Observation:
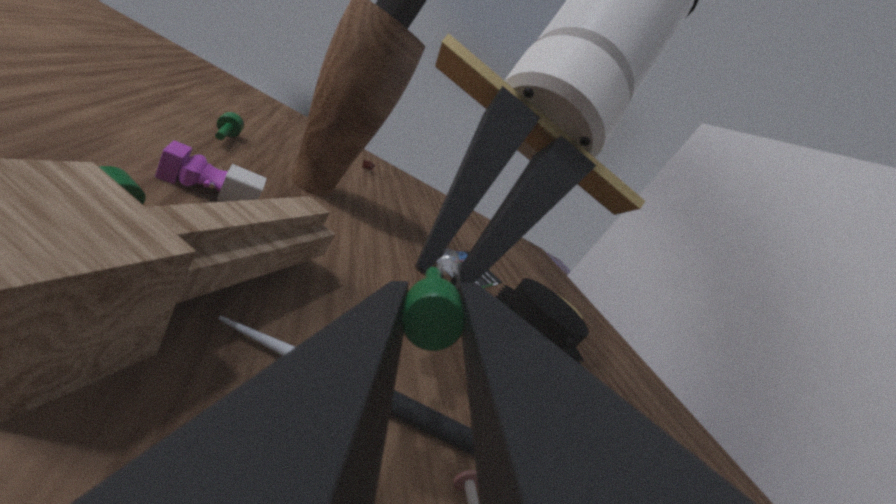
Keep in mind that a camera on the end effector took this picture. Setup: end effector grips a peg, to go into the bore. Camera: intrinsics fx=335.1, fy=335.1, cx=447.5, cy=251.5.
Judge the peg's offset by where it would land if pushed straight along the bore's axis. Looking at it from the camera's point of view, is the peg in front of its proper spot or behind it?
front
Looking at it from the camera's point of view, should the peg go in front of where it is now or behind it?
behind
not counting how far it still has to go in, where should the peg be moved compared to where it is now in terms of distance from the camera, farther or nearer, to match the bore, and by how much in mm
farther, 3.6 mm
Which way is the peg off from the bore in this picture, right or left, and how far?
Left, 5.9 mm
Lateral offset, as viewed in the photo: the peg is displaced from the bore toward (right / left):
Left
